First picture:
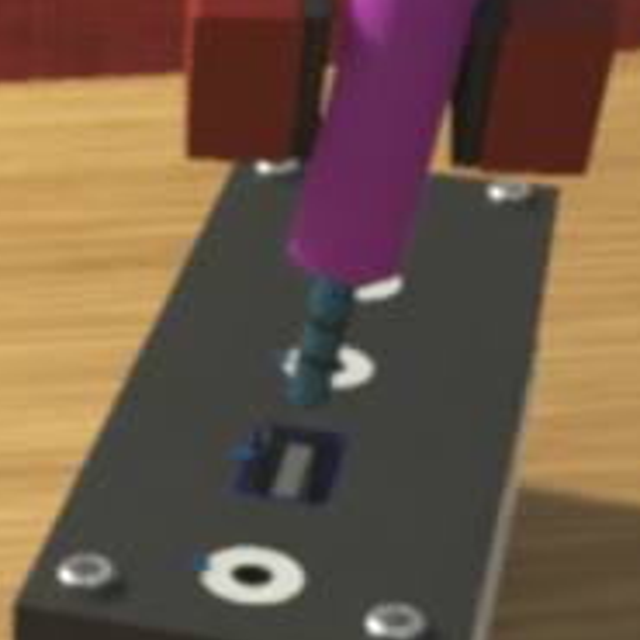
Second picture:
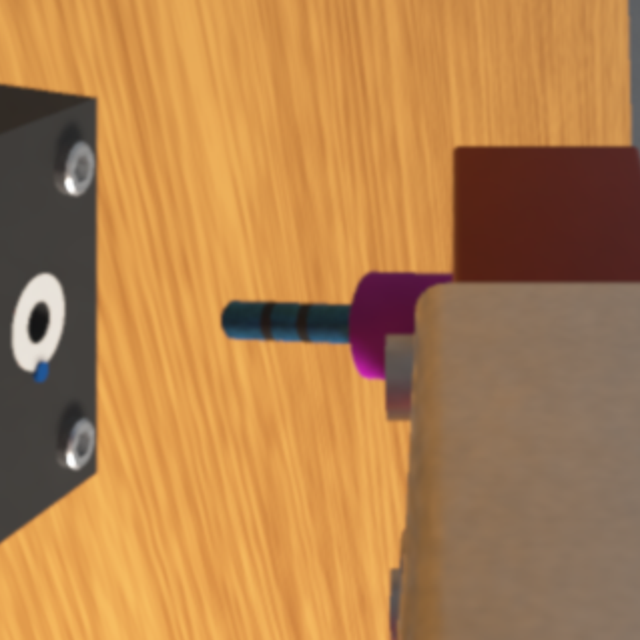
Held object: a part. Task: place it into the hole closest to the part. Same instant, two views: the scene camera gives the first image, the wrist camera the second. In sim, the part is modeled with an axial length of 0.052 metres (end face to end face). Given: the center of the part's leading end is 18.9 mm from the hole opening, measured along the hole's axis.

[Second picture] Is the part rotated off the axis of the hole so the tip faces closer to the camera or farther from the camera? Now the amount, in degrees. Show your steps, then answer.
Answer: Tip at (226, 319)
10 mm back along its center line: (328, 323)
If it were straight, that would be at (330, 338)
The difference has a component of 3.0 px closer to the camera
At about 4.04 px/mm, that's 3.0 / 4.04 = 0.7 mm
Its back end leans asin(0.7 / 10) = 4° that way, so its tip points farther from the camera
Answer: Farther, 4°
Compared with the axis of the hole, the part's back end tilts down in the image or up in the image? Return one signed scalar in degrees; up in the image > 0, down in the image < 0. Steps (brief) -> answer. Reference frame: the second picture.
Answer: Tip at (226, 319)
10 mm back along its center line: (328, 323)
If it were straight, that would be at (330, 338)
The difference has a component of 14.0 px up in the image
At about 11.39 px/mm, that's 14.0 / 11.39 = 1.2 mm
Its back end leans asin(1.2 / 10) = 7° that way, so its tip points down in the image
Answer: 7
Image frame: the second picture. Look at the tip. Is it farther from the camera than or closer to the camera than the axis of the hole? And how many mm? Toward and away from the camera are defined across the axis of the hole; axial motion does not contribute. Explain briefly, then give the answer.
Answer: The second picture: tip at (226, 319), hole at (38, 322)
The first picture: tip at (305, 402), hole at (252, 575)
Let g be the gap along the axis, d the offset away from the second picture's camera, and s the offset downward in the second picture
s ≈ -3.3 mm
In the second picture it looks 16.1 mm out along the axis: 0.87 g + 0.49 d + 0.01 s = 16.1
In the first picture it looks 15.3 mm out along the axis: 0.84 g - 0.47 d + 0.27 s = 15.3
Solving: g = 18.9 mm, d = -0.7 mm
Answer: Closer, 0.7 mm
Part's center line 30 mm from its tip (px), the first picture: (393, 78)
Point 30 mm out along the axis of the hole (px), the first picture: (278, 278)
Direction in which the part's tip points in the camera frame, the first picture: [-0.12, 0.82, 0.56]
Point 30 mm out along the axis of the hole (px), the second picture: (338, 377)
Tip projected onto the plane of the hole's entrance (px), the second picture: (41, 286)
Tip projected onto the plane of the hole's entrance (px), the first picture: (287, 584)
